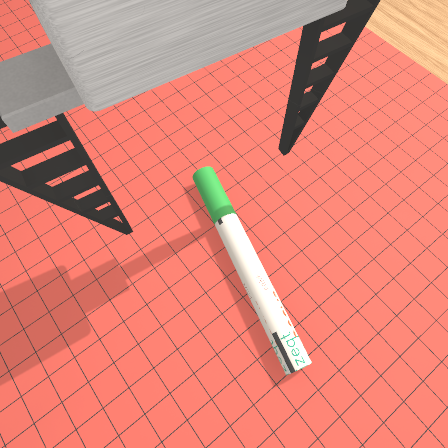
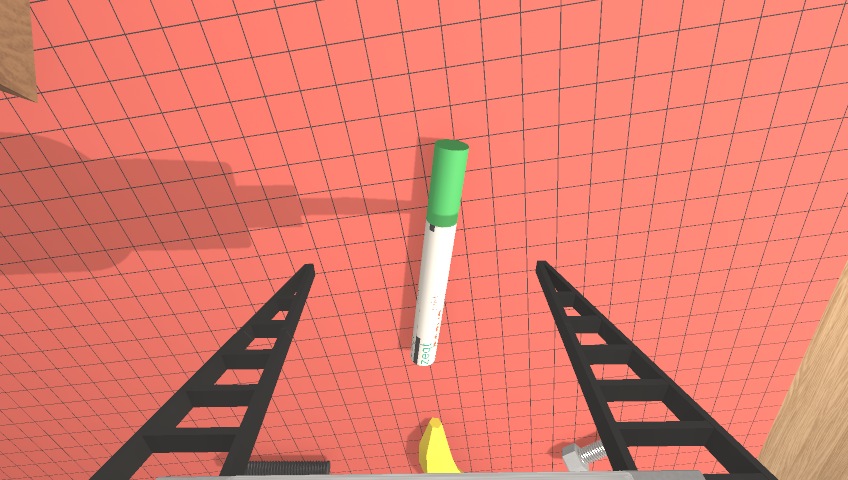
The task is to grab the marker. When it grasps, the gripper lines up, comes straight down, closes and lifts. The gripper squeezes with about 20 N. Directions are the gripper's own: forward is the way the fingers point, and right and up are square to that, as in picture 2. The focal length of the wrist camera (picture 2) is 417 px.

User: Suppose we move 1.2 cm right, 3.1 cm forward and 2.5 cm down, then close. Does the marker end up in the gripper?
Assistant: No.
